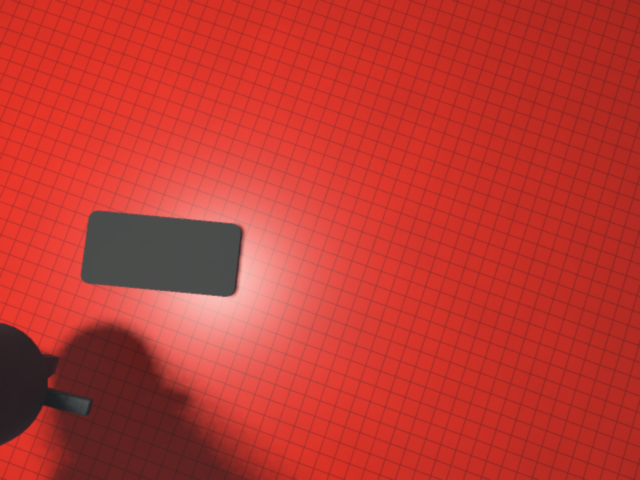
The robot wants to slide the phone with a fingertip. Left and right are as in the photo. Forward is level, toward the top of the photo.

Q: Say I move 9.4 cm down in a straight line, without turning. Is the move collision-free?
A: No.
